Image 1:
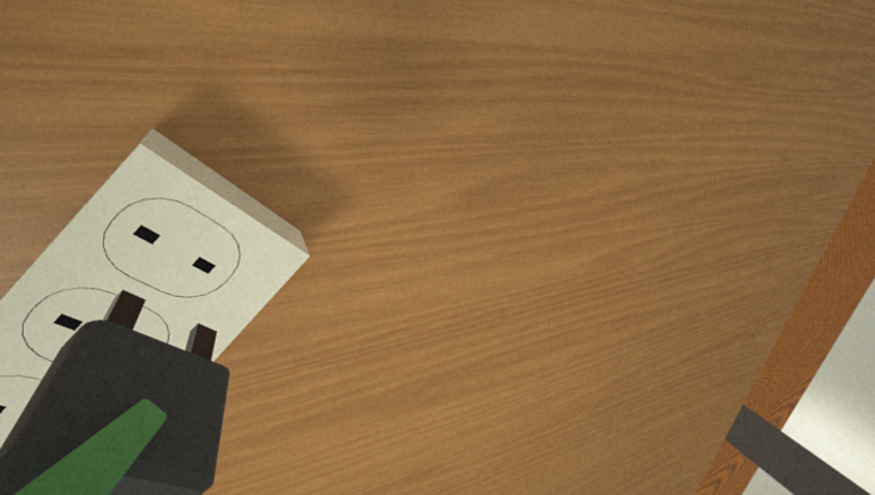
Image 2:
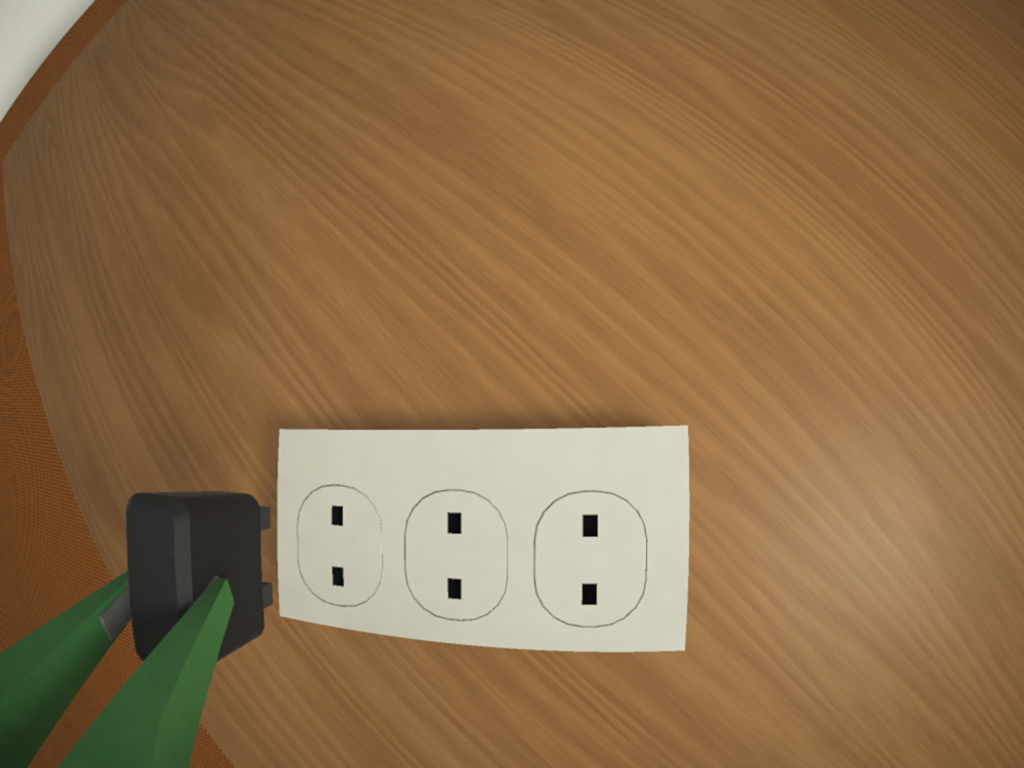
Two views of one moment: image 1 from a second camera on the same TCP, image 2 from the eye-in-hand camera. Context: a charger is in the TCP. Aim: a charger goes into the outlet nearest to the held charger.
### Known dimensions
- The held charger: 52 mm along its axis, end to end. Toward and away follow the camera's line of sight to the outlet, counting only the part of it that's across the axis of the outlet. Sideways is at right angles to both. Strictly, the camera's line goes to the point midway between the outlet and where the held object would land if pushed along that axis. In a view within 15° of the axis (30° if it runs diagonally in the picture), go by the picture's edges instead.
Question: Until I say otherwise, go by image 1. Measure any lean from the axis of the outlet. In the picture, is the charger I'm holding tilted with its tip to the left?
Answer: No
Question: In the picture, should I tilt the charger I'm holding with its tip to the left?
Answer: Yes
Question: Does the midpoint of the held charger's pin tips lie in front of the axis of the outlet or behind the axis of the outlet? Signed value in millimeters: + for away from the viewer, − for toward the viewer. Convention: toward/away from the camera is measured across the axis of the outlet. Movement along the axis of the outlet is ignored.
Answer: 1.2
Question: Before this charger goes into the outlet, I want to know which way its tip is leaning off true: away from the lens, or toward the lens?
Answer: Toward the lens
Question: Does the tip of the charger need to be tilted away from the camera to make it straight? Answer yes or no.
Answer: yes
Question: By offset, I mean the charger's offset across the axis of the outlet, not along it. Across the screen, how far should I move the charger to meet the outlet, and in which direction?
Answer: 1.7 mm to the left
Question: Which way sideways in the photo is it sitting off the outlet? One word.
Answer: right
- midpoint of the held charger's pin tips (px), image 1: [169, 314]
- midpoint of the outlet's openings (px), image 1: [176, 250]
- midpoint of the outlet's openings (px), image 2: [337, 546]
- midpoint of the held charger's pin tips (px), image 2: [265, 555]
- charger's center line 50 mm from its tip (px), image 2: [158, 586]
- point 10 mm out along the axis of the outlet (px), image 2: [322, 549]
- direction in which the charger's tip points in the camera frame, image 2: [0.00, 0.17, 0.99]
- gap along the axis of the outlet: 42.1 mm
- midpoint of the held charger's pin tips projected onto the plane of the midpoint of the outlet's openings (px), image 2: [338, 540]
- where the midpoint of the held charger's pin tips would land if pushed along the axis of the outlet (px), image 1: [181, 254]
